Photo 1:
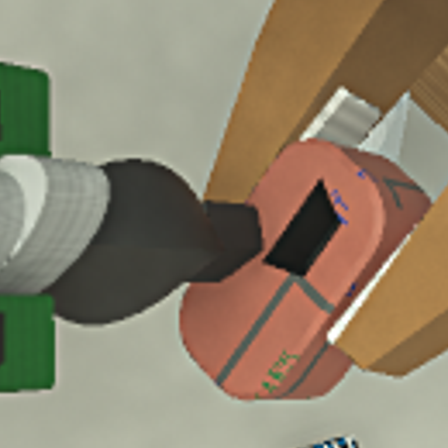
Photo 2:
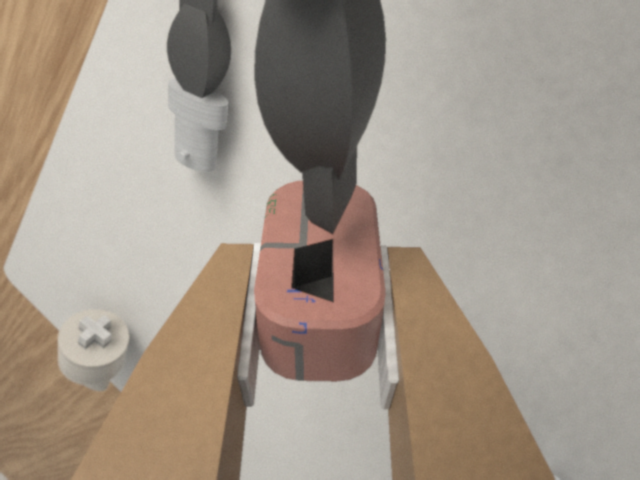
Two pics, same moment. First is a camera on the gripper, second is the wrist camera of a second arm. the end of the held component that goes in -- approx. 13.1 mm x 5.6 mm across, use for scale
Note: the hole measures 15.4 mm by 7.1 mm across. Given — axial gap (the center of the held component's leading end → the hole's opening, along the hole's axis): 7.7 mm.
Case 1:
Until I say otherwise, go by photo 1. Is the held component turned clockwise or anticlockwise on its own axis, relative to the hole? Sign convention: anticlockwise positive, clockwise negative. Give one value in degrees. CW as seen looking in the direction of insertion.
-19
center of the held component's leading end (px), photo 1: (240, 249)
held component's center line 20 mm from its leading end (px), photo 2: (326, 104)
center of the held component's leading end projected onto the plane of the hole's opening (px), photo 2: (329, 246)
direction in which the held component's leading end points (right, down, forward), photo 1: [0.43, -0.01, 0.90]
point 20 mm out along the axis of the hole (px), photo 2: (313, 171)

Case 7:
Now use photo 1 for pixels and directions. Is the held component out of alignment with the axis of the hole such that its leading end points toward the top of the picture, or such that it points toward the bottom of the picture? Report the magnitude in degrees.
3° up
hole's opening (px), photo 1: (306, 235)
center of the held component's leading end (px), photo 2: (330, 213)
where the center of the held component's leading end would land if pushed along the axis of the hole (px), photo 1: (273, 254)
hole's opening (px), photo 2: (313, 268)

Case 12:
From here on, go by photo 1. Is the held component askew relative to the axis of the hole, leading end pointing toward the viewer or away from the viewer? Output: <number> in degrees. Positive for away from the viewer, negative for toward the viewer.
2

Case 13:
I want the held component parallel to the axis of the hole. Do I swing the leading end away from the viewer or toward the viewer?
toward

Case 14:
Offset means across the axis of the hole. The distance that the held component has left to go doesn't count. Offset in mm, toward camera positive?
-5.2 mm

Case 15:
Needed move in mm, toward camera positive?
5.2 mm
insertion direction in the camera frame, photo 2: [-0.01, 0.73, 0.68]
